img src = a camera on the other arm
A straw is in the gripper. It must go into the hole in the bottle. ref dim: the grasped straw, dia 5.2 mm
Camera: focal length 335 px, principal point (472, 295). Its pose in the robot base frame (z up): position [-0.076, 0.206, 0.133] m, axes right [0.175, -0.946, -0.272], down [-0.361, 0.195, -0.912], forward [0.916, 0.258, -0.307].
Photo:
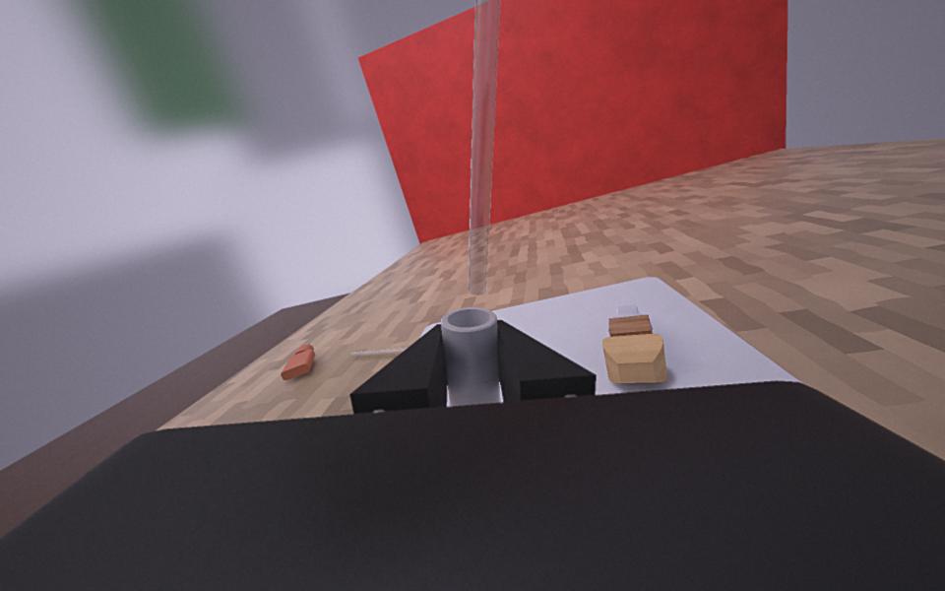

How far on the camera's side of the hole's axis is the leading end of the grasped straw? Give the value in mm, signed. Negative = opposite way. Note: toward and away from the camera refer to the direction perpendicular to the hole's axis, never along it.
+6.3
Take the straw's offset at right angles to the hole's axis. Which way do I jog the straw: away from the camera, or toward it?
away
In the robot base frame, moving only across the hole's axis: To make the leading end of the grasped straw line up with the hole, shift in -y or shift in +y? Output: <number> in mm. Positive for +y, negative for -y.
+4.1
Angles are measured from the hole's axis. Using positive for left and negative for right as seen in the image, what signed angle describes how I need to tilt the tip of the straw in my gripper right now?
-5°
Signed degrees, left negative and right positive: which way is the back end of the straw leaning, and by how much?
+5°
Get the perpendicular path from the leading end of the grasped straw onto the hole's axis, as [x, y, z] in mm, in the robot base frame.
[5.6, 4.1, 0.9]
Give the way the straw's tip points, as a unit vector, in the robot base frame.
[0.03, 0.31, -0.95]
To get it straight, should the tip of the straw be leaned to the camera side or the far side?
Lean it 3° to the camera side.
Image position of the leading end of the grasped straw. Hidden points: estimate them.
(477, 291)
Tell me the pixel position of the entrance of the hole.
(468, 317)
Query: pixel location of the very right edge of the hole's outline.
(490, 316)
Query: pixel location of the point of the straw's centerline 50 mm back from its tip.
(484, 86)
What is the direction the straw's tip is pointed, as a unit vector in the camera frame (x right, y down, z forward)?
[-0.03, 0.92, 0.40]
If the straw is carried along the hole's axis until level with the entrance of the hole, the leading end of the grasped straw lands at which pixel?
(479, 326)
